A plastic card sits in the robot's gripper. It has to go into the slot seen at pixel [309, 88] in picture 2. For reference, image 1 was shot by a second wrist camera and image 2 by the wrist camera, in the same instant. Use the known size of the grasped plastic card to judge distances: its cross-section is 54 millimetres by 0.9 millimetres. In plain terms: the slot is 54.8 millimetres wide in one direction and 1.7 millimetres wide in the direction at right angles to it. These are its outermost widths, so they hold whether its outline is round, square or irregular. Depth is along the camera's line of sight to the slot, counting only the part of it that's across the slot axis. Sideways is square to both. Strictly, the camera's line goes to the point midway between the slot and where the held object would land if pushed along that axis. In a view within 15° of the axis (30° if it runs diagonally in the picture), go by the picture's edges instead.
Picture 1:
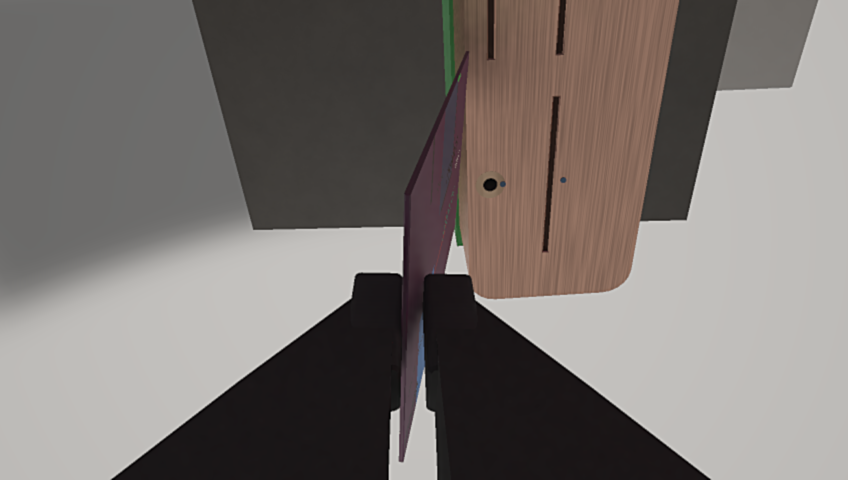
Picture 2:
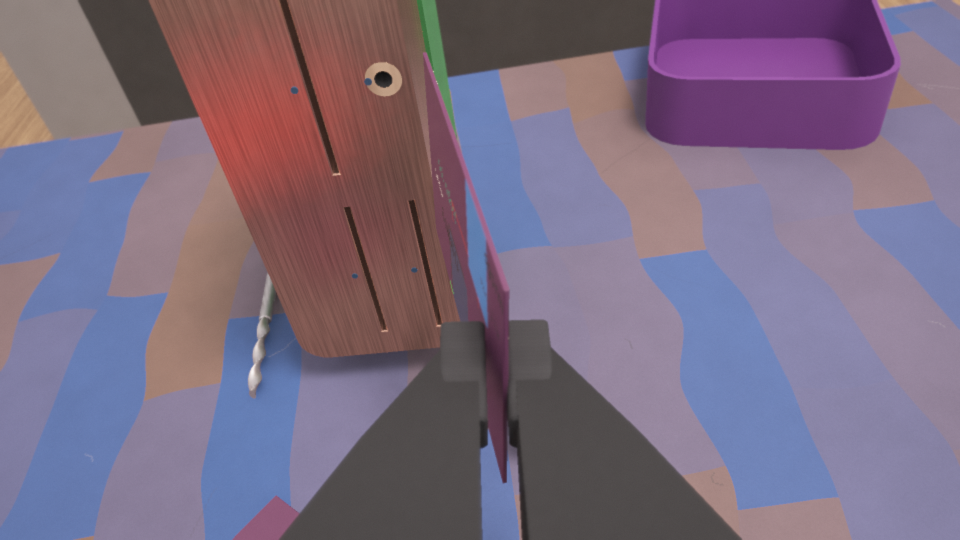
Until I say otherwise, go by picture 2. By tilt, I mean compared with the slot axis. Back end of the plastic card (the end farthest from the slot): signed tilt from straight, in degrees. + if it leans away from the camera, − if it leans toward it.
-4°
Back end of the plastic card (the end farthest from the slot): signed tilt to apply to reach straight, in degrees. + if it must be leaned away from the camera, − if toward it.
4°
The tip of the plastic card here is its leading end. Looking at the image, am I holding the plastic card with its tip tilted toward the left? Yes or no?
Yes
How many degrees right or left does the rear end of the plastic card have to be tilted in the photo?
10° left.
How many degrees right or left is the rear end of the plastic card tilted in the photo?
10° right.
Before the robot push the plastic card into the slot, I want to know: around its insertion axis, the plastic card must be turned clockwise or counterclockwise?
Counterclockwise
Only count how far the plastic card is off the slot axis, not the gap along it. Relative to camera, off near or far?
Far
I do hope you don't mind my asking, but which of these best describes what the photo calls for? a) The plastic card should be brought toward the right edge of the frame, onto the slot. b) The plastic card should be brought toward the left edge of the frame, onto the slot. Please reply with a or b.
b
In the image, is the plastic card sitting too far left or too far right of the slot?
Right
